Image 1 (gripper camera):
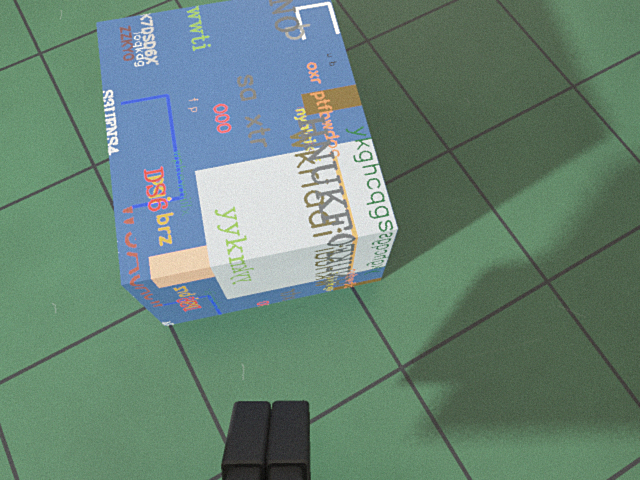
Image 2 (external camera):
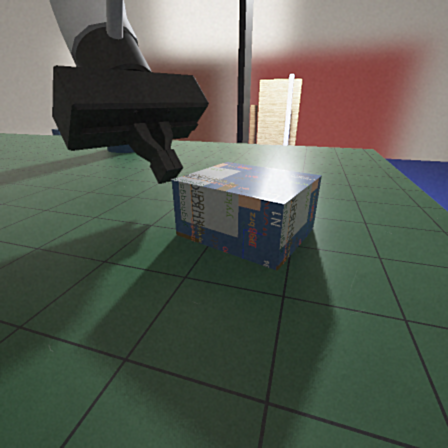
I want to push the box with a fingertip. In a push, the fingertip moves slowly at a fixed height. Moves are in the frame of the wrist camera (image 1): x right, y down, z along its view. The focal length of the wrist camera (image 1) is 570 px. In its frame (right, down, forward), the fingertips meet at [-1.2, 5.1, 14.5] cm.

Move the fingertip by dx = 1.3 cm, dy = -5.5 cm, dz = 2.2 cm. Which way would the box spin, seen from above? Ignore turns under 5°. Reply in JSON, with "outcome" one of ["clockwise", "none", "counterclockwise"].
{"outcome": "counterclockwise"}

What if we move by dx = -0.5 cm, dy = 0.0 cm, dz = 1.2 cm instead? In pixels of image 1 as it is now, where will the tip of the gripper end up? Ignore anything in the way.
[258, 426]
